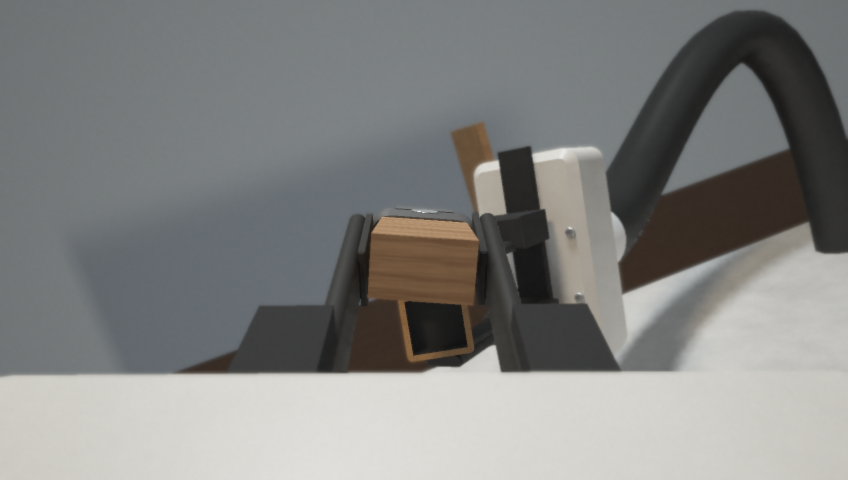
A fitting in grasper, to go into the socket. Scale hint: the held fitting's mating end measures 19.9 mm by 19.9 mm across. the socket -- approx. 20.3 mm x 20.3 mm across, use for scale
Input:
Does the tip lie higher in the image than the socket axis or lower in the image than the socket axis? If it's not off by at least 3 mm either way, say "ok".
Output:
Higher
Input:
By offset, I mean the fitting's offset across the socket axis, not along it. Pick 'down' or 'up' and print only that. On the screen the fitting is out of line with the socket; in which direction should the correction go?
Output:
down
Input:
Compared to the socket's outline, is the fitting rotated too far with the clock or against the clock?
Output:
with
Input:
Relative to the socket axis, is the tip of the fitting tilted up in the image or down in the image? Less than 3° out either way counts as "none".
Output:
Up
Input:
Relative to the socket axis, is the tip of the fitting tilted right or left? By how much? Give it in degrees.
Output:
Left, 1°
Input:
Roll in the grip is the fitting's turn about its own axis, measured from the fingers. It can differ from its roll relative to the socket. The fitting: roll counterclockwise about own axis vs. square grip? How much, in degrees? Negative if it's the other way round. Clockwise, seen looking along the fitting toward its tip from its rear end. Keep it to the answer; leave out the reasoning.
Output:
-4
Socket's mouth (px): (436, 324)
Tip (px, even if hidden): (422, 235)
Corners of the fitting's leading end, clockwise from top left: (397, 206), (451, 210), (446, 263), (394, 259)
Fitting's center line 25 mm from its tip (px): (422, 246)
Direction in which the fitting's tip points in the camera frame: [0.00, -0.15, 0.99]
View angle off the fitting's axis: 8°
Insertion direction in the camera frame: [0.02, -0.08, 1.00]
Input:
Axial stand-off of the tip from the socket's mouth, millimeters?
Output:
Hard to tell from nearly end-on: about 0 to 20 mm. A look from the side would settle it.
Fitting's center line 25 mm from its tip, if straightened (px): (421, 240)
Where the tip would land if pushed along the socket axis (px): (422, 234)
